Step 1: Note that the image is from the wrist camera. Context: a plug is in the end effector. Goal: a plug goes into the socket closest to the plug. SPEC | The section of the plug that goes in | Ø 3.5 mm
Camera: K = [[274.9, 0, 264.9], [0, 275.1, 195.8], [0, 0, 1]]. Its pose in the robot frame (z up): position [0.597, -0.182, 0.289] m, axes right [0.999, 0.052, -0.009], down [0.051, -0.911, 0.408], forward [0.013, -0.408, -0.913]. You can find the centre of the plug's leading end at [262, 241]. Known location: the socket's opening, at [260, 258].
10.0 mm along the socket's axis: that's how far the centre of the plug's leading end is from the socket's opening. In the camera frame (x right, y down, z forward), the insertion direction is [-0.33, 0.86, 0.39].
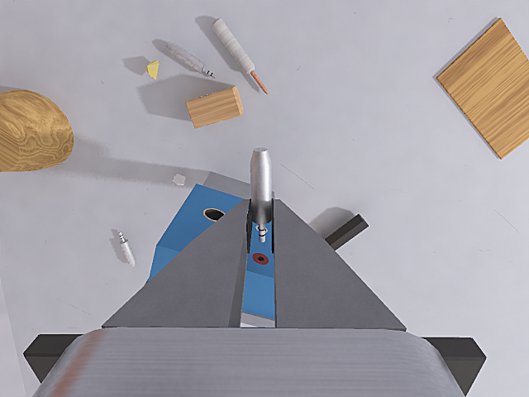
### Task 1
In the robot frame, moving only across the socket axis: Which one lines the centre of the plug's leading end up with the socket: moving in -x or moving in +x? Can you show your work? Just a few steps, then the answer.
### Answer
Move right ≈ 2.9 mm, along [0.94, -0.27, 0.20]
Move away from the camera ≈ -1.2 mm, along [0.19, -0.06, -0.98]
x: 2.9 × 0.94 + -1.2 × 0.19 = 2.5 mm
Answer: +x
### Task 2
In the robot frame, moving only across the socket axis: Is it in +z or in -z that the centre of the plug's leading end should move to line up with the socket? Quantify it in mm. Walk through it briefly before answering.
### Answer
Move right ≈ 2.9 mm, along [0.94, -0.27, 0.20]
Move away from the camera ≈ -1.2 mm, along [0.19, -0.06, -0.98]
z: 2.9 × 0.2 + -1.2 × -0.98 = 1.8 mm
Answer: +z, 1.8 mm
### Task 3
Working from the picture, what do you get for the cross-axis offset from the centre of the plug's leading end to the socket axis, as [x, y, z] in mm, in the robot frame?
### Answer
[2.5, -0.7, 1.8]
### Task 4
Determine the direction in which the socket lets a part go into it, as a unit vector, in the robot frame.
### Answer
[-0.28, -0.96, 0.00]
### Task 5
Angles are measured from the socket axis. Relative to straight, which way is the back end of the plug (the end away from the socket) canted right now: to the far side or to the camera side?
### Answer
Camera side
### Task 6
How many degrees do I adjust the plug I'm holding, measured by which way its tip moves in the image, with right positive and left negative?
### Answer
-19°
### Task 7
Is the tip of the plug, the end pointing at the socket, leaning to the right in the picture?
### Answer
Yes
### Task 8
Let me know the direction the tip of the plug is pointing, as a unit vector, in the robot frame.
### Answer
[0.06, -1.00, -0.04]
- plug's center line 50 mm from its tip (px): [260, 152]
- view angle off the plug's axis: 55 degrees
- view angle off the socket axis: 55 degrees
